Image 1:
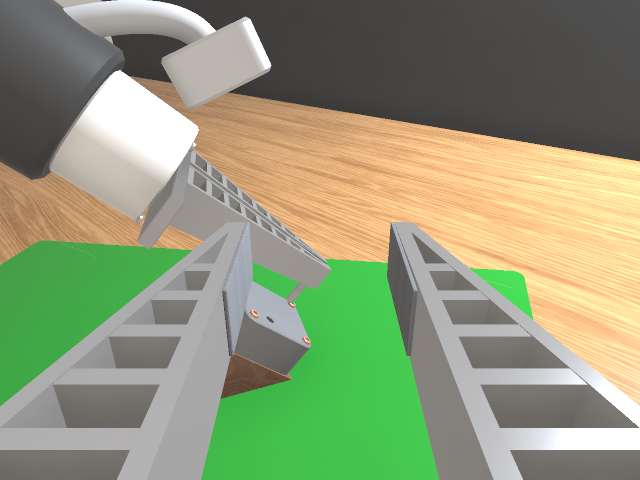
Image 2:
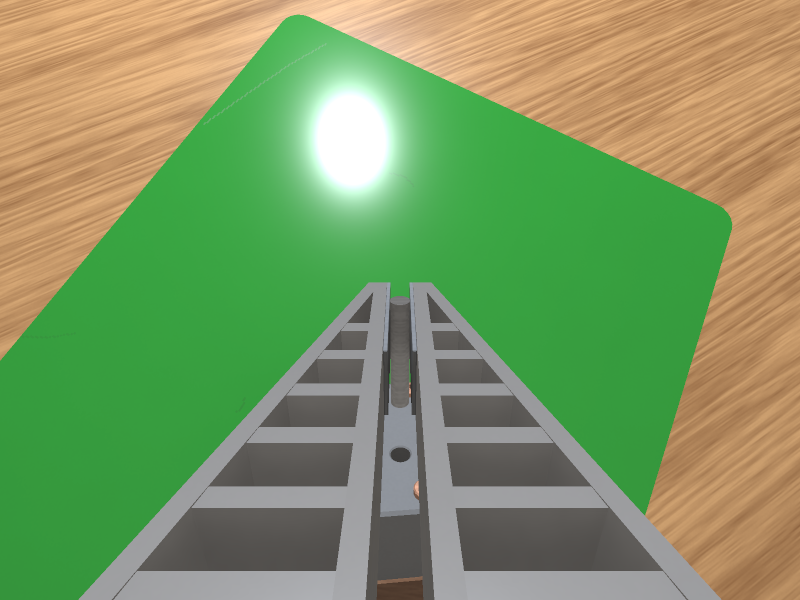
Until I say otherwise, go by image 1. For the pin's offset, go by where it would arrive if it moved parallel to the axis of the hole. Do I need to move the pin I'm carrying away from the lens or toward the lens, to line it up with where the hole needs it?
I need to move it toward the lens.
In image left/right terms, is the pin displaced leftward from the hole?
No
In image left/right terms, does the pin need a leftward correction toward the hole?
Yes
